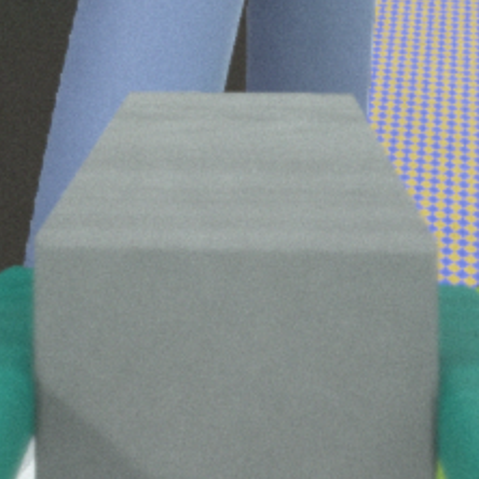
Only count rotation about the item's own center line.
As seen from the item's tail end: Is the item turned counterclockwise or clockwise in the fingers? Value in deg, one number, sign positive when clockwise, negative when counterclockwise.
-1
